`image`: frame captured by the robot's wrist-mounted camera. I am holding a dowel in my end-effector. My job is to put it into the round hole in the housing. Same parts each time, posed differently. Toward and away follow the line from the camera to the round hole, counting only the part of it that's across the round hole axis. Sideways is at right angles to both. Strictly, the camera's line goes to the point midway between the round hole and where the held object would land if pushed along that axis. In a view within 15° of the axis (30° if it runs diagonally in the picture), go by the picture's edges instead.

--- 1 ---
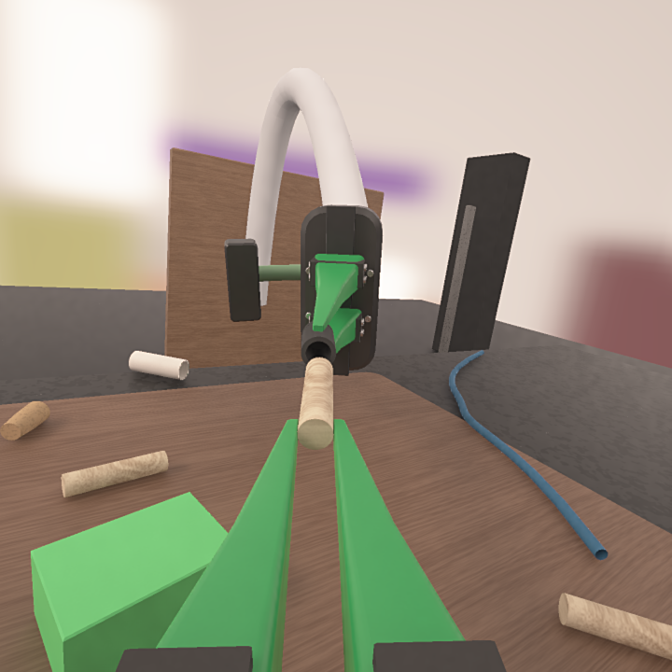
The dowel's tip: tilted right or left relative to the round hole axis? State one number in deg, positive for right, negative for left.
2

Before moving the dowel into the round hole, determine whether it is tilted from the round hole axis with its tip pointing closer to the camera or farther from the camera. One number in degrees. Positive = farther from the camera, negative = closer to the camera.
0

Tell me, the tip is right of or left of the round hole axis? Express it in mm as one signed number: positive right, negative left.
0.1
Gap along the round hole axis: 13.8 mm

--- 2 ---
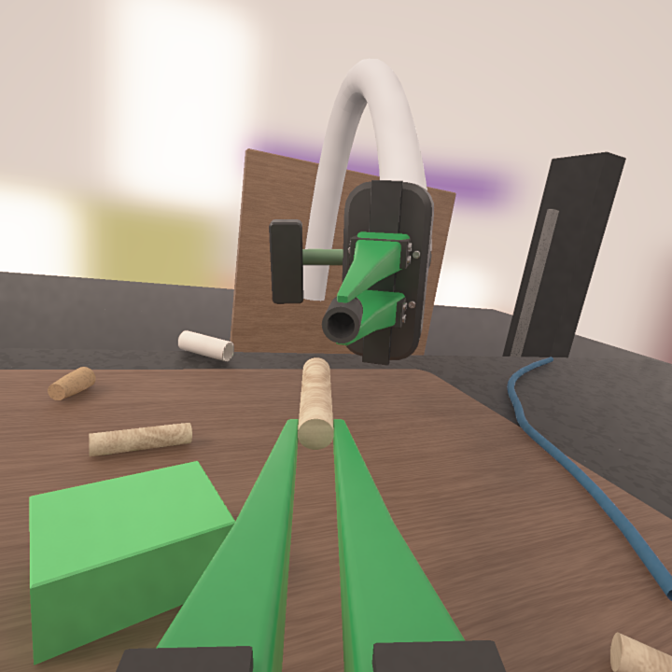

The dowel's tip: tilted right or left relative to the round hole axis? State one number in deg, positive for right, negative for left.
-9

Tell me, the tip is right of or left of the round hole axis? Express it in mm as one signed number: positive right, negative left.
-3.0
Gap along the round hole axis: 3.9 mm

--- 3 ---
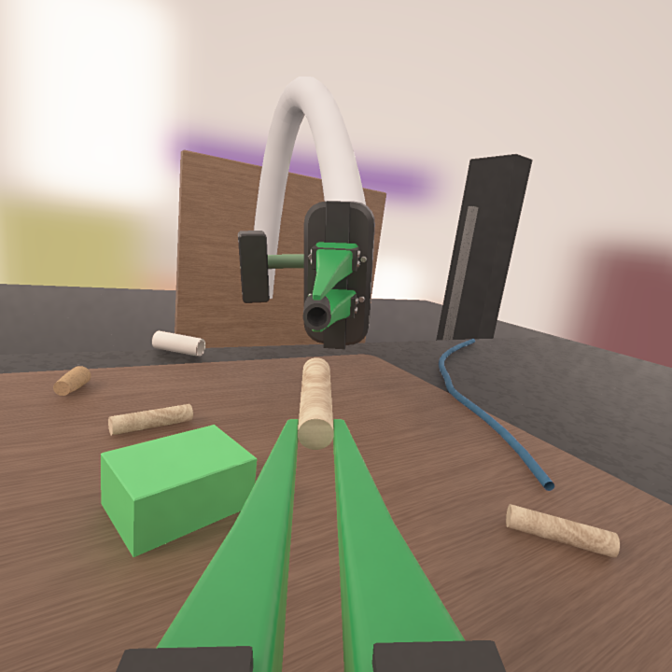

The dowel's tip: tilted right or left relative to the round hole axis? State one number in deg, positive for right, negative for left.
0

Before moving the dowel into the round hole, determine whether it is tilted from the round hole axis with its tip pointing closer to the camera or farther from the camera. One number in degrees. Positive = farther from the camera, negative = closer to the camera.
0

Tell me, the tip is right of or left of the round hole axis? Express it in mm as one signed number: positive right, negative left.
0.0
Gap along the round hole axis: 65.7 mm

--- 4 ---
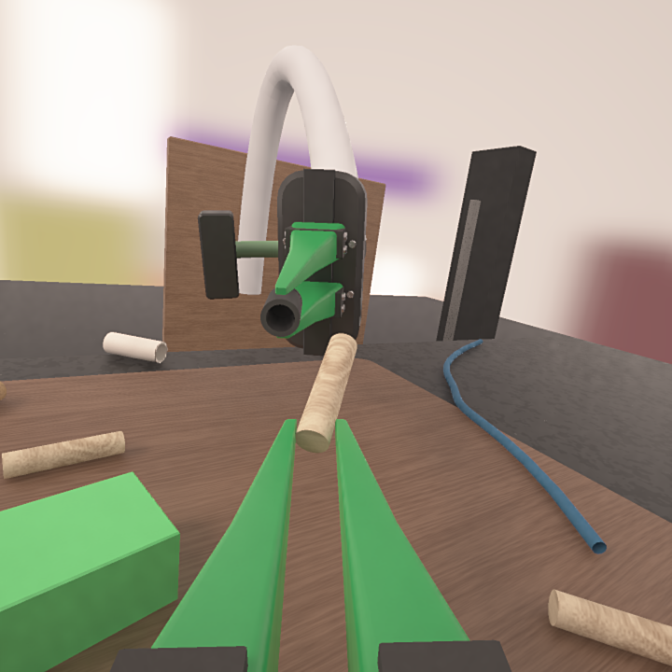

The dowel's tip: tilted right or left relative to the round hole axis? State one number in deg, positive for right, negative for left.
14

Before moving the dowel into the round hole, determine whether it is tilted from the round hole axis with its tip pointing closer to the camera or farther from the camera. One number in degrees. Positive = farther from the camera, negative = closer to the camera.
-20

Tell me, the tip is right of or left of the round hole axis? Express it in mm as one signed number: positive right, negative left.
27.0
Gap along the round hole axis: 3.9 mm

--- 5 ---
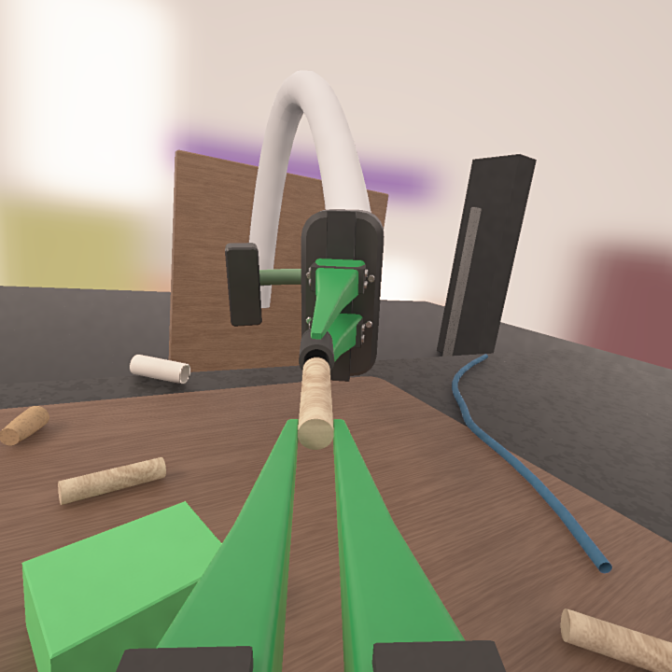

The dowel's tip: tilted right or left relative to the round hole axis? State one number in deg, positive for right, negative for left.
0

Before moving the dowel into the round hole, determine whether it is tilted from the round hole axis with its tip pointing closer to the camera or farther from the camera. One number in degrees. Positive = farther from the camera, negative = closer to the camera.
0

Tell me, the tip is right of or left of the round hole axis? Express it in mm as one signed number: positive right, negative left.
0.0
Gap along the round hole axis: 10.0 mm

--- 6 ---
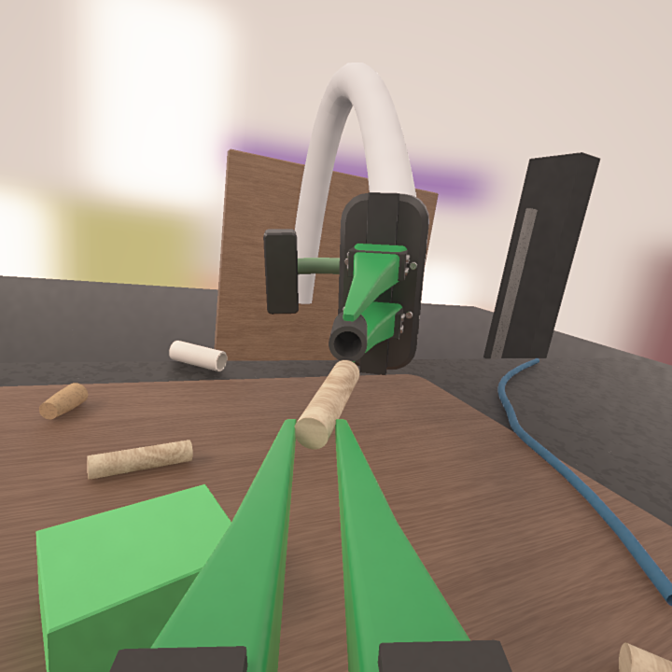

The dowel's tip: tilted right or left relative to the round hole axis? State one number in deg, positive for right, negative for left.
10
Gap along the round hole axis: 1.2 mm

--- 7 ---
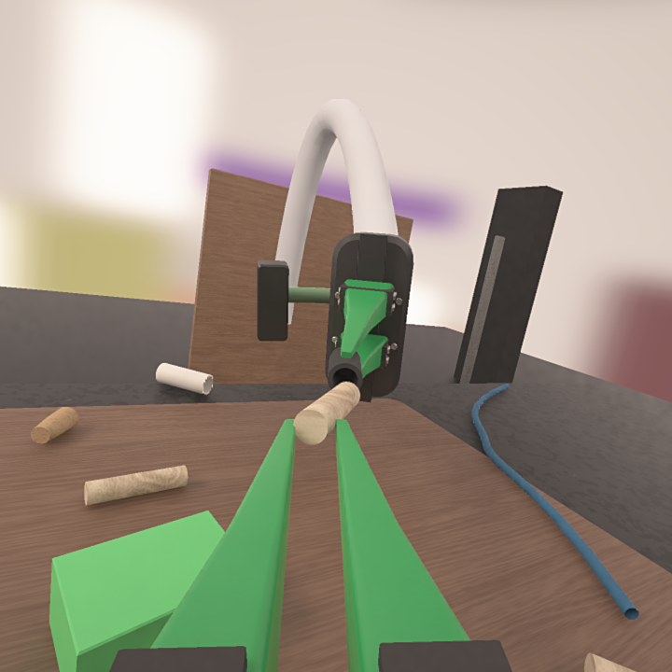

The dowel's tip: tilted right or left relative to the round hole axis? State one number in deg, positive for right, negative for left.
14

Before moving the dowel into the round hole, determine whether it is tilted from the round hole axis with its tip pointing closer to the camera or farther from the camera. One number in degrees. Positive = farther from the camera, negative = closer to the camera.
13

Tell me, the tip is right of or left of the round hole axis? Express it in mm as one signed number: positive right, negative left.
0.8
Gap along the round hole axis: 12.0 mm

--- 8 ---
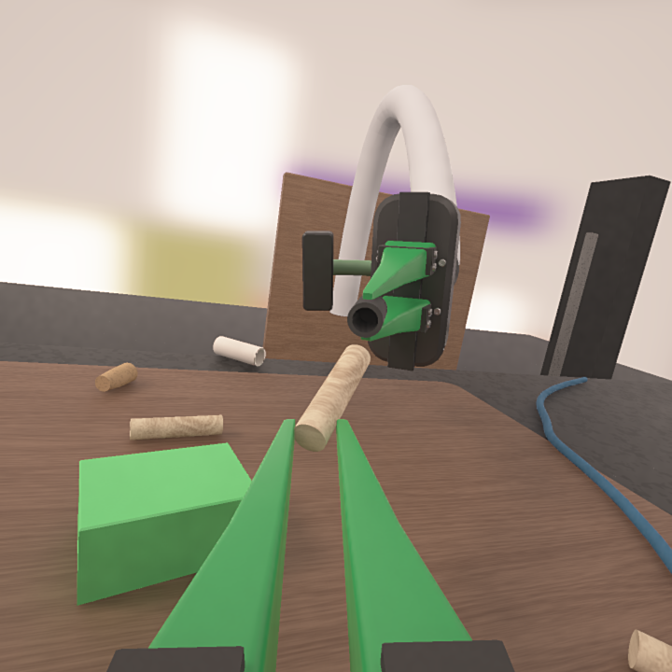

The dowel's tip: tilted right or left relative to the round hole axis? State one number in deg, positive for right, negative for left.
3

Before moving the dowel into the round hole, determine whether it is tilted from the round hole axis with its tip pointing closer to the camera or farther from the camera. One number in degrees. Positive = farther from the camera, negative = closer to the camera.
-17
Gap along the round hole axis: 17.8 mm
